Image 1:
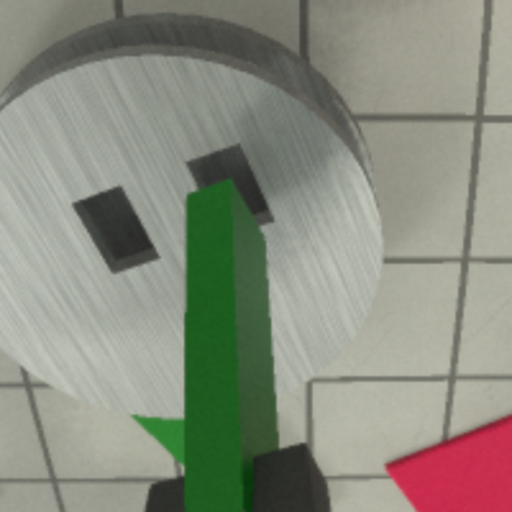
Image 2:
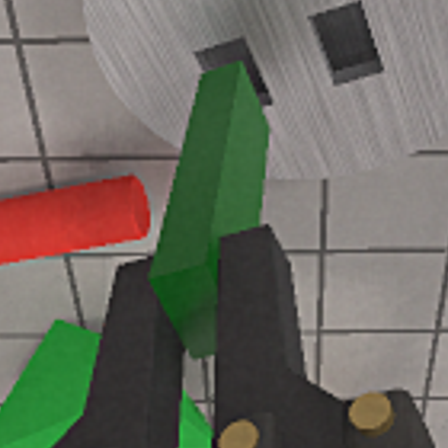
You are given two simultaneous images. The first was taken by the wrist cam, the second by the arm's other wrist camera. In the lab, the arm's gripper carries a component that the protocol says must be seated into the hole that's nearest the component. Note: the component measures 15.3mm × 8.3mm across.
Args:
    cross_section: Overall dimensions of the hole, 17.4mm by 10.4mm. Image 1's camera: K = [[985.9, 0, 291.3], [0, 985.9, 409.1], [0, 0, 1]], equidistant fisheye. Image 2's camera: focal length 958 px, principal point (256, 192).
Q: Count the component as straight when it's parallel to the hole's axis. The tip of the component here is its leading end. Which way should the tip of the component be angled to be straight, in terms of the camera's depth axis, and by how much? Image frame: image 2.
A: Toward the camera, 11°
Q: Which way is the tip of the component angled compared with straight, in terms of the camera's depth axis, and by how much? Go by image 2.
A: Away from the camera, 11°
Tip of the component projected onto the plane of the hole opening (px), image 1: (228, 193)
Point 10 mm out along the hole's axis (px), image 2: (233, 110)
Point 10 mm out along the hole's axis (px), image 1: (228, 221)
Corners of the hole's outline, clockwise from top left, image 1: (185, 162), (239, 143), (275, 221), (222, 238)
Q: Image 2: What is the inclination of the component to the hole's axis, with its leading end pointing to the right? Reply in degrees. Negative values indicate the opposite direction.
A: 4
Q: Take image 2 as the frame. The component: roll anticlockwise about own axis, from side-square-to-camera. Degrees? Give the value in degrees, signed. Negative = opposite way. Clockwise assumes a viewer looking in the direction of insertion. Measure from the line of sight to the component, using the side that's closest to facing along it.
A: 31
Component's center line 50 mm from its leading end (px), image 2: (209, 254)
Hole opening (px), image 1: (231, 192)
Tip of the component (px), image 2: (236, 101)
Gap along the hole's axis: 8 mm
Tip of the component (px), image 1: (226, 216)
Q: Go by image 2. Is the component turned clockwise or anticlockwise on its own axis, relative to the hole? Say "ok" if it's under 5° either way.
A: ok
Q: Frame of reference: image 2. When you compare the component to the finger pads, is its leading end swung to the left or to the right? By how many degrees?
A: Left, 1°
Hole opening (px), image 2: (234, 78)
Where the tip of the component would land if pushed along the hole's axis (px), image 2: (236, 77)
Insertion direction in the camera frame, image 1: [0.00, -0.69, 0.73]
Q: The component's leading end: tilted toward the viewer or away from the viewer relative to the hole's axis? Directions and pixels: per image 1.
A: Toward
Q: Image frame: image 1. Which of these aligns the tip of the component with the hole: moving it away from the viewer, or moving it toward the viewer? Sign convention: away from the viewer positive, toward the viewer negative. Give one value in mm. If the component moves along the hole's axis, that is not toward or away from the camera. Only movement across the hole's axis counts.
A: 0
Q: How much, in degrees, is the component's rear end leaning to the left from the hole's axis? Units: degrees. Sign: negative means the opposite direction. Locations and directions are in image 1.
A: -5
